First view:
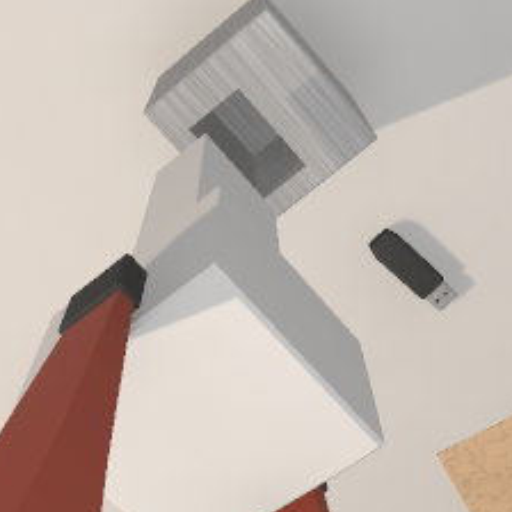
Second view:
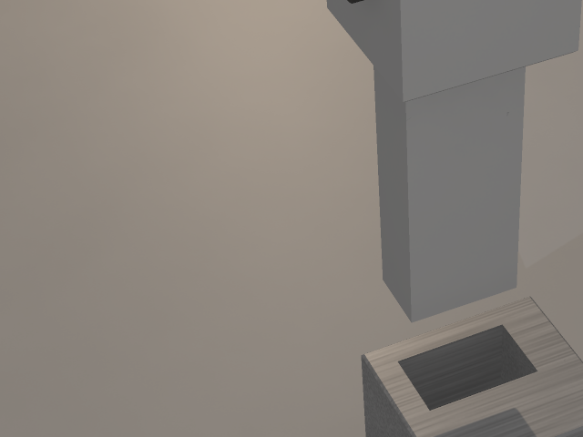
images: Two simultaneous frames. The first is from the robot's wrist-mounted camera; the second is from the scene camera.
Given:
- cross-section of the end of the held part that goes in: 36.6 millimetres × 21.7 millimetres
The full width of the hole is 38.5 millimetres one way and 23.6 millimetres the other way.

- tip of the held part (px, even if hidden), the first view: (216, 191)
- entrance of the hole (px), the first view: (248, 147)
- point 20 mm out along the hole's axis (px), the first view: (248, 164)
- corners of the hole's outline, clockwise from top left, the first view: (188, 129), (238, 88), (306, 165), (257, 204)
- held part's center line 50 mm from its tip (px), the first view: (212, 249)
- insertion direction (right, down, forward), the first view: [0.05, -0.34, 0.94]
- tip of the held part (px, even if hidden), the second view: (449, 286)
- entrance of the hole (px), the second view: (467, 366)
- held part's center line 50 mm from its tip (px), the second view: (448, 163)
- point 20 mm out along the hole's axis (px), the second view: (467, 322)
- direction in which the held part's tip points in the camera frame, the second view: [0.07, 0.76, 0.65]
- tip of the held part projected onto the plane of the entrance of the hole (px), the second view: (449, 337)
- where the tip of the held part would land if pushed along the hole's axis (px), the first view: (217, 170)
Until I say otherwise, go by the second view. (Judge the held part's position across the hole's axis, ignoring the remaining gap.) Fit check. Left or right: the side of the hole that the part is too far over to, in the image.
Left
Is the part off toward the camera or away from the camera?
away from the camera
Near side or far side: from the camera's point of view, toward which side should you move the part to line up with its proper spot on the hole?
Near side
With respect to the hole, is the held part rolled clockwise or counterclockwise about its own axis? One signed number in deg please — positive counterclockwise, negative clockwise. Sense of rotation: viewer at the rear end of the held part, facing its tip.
-1
